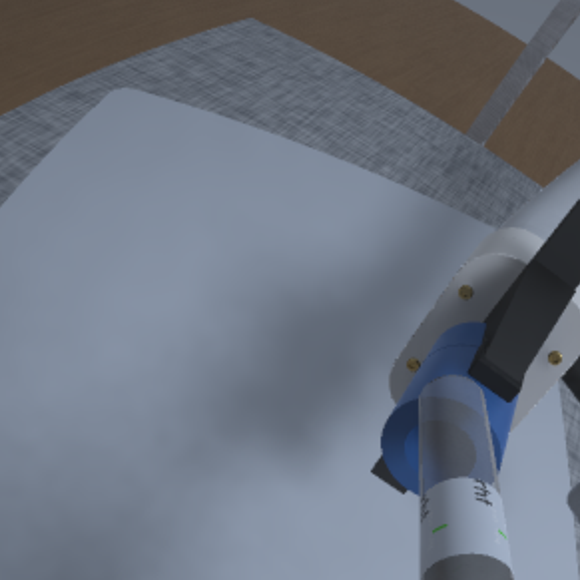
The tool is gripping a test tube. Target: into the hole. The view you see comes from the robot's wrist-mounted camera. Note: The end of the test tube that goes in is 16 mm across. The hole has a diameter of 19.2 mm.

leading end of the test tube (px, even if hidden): (451, 401)
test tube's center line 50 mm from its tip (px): (465, 559)
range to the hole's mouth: 15.5 cm
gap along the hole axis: 2.5 mm
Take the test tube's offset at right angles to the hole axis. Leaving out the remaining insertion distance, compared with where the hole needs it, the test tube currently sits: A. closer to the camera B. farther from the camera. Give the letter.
A
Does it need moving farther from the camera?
Yes.
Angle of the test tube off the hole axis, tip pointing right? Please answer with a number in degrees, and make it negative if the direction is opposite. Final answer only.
-16.1
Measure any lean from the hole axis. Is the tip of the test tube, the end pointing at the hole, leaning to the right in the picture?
No
